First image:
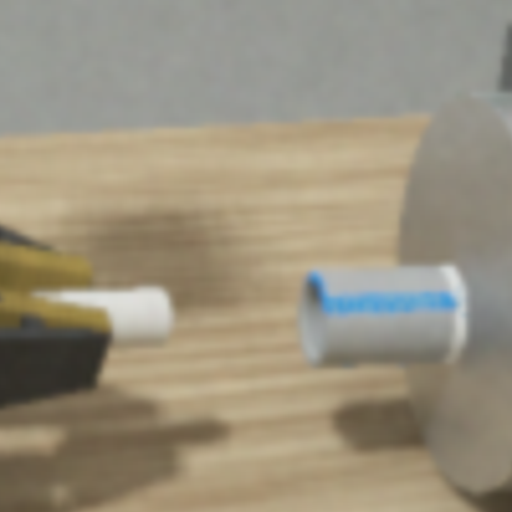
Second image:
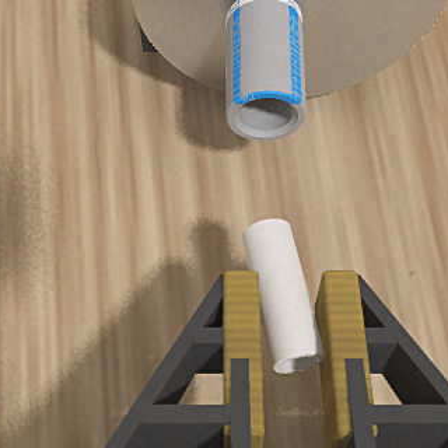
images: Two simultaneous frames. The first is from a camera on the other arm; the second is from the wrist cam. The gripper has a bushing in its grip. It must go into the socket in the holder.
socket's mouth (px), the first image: (311, 319)
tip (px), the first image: (158, 318)
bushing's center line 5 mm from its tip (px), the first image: (130, 319)
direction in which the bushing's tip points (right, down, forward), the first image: [0.96, 0.00, 0.29]
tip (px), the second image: (266, 232)
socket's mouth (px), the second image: (266, 118)
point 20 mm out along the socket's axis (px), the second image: (268, 206)
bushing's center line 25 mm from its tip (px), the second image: (296, 352)
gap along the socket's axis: 26.1 mm
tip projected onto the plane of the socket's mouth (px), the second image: (263, 116)
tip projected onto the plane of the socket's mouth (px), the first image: (311, 313)

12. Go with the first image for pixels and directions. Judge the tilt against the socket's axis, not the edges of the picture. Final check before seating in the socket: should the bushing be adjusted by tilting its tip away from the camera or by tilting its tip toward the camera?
It should be adjusted by tilting its tip 11.9° toward the camera.

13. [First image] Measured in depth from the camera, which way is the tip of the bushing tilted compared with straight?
Away from the camera

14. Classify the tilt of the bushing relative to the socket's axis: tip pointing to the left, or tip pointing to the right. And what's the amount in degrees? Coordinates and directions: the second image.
left, 11.2°

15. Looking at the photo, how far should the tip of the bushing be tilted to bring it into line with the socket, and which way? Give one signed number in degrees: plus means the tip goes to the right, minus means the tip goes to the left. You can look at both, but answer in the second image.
11.2°

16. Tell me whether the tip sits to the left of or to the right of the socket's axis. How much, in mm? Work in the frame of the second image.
left, 0.5 mm
